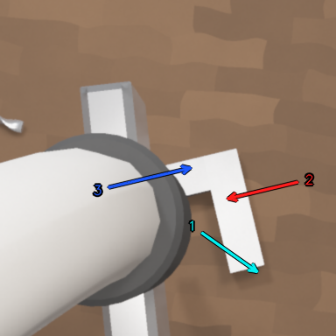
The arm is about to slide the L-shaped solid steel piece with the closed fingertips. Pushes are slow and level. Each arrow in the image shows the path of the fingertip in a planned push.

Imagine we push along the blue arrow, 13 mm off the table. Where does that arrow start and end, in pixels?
From [109, 187] to [189, 168]

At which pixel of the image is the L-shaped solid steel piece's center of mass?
[220, 202]

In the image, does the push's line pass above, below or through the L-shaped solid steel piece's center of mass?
Above it

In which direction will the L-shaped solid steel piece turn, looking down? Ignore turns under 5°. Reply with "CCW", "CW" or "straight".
CW
